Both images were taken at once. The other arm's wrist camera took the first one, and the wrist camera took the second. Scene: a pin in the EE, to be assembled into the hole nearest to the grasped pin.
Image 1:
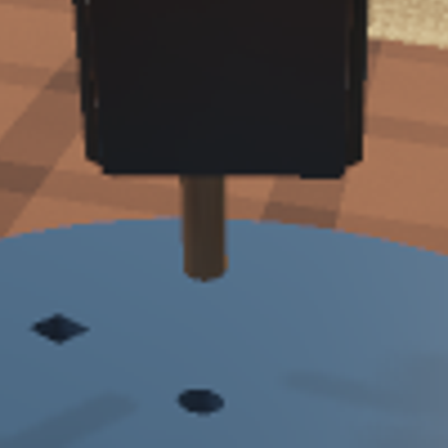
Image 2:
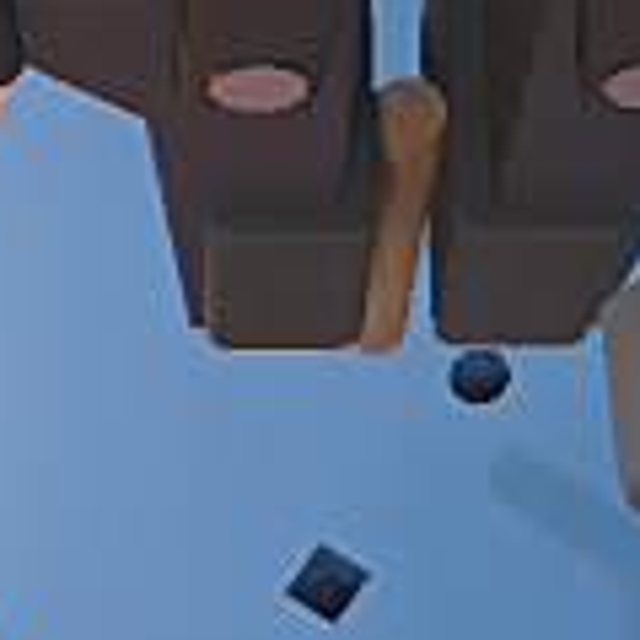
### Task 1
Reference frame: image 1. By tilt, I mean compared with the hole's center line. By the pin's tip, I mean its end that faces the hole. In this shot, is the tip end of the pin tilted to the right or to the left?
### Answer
It's tilted to the right.
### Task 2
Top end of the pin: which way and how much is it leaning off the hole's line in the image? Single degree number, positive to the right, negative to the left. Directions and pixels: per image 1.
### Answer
-5.6°
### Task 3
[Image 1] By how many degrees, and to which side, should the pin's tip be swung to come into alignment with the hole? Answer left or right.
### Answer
5.6 degrees, left
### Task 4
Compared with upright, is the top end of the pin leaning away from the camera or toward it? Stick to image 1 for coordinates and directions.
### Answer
toward
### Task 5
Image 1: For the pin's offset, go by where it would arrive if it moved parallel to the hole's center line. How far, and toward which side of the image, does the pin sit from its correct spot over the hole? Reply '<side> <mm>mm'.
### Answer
left 1mm
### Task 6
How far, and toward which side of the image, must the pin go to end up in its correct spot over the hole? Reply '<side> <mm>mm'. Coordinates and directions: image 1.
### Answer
right 1mm
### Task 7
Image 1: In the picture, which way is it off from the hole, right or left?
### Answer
left
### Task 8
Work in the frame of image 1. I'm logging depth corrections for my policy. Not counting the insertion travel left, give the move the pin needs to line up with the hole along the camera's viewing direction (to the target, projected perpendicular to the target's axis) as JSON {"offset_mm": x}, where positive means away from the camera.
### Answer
{"offset_mm": -6}
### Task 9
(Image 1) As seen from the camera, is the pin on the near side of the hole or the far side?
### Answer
far
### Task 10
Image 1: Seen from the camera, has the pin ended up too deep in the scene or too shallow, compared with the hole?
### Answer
Too deep
